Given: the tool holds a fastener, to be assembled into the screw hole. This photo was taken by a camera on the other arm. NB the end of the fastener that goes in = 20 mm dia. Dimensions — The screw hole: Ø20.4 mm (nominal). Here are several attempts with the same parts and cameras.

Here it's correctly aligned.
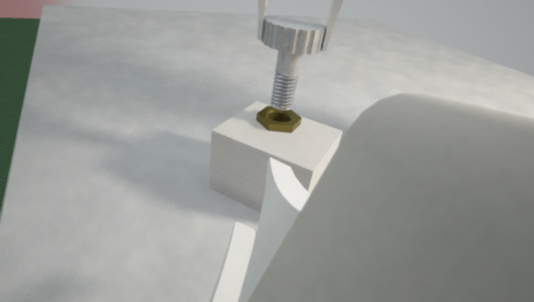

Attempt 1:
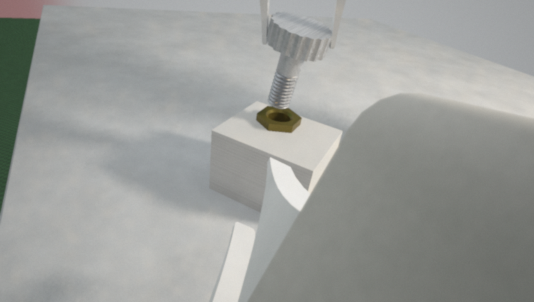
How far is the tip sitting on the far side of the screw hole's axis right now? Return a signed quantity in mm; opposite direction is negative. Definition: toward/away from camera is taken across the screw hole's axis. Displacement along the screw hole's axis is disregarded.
2

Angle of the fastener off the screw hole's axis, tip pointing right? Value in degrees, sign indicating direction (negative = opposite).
-7
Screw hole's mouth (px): [279, 115]
